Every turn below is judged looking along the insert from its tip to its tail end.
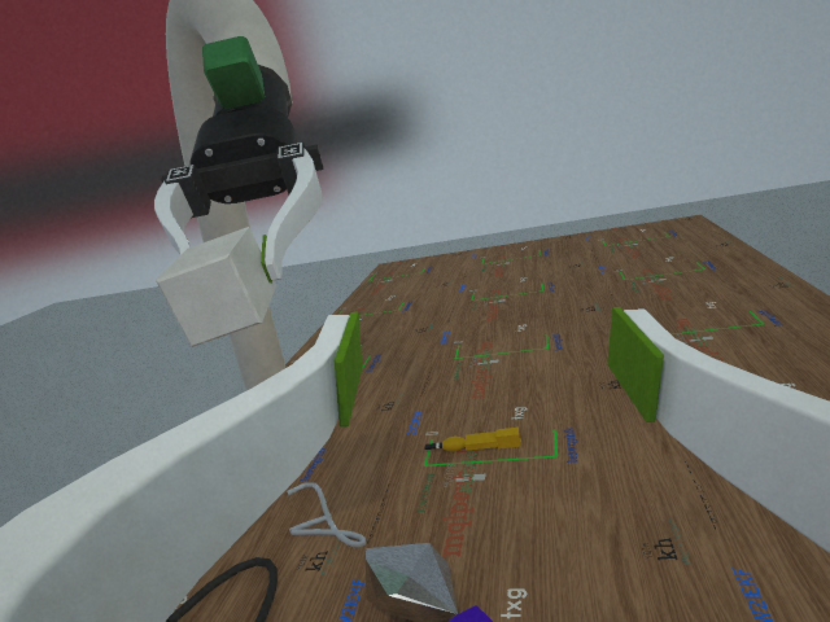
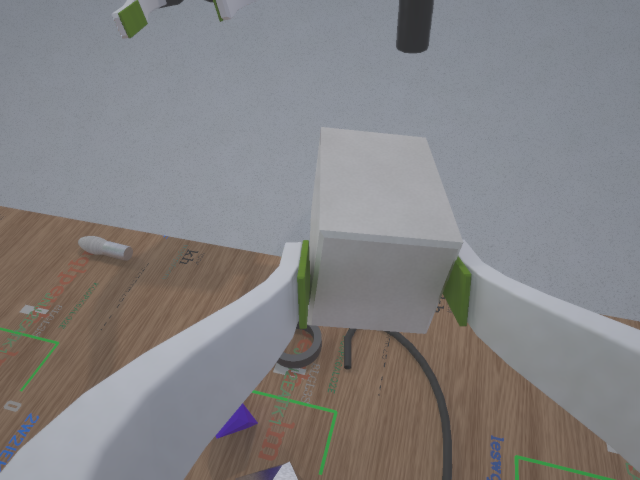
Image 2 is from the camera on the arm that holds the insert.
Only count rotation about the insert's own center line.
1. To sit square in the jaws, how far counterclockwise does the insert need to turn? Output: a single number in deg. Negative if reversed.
-8

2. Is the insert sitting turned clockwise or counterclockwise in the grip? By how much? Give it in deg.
Counterclockwise, 8 degrees

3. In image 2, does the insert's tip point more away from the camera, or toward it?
Away
